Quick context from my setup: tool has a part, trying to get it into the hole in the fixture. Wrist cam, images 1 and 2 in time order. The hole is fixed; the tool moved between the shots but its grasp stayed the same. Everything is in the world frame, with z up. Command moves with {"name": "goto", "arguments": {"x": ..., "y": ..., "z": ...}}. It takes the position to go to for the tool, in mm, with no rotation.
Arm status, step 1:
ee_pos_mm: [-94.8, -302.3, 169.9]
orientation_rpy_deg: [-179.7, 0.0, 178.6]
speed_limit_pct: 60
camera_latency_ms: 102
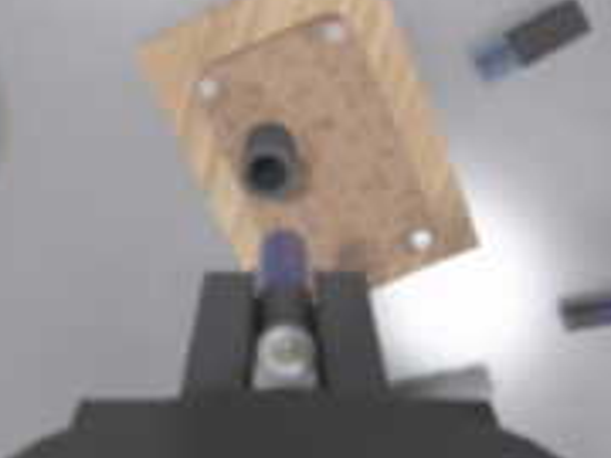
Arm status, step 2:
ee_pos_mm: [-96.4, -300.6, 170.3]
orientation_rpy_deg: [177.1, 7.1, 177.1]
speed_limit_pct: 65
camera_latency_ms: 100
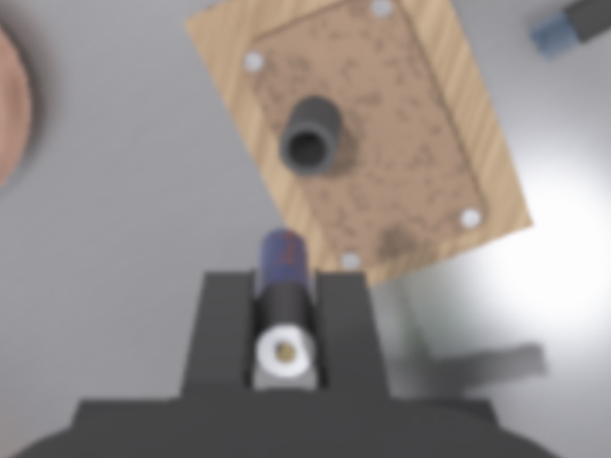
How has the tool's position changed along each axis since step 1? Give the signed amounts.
[-1.6, 1.7, 0.4]
